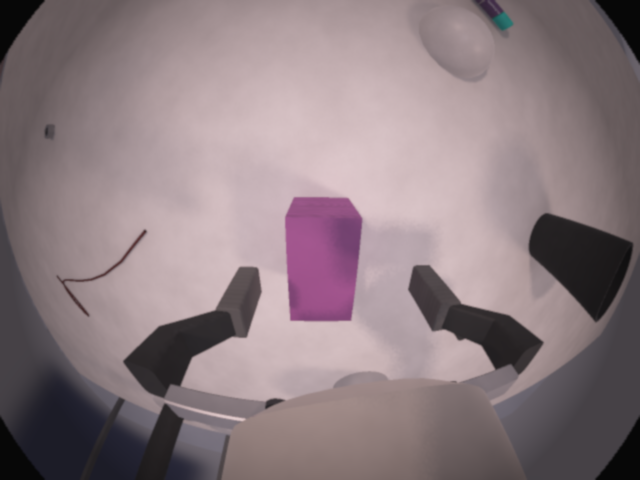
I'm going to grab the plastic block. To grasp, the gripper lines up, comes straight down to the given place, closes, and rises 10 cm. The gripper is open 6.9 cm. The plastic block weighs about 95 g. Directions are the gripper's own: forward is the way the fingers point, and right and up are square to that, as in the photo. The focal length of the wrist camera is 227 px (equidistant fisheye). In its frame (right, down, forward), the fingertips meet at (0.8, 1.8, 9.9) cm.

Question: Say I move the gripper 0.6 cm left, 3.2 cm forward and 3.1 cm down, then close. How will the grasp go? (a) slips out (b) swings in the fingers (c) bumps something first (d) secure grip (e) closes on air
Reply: d

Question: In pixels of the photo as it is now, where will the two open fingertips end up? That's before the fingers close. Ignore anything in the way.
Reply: (267, 294) and (374, 293)

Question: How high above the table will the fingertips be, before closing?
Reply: 2.9 cm
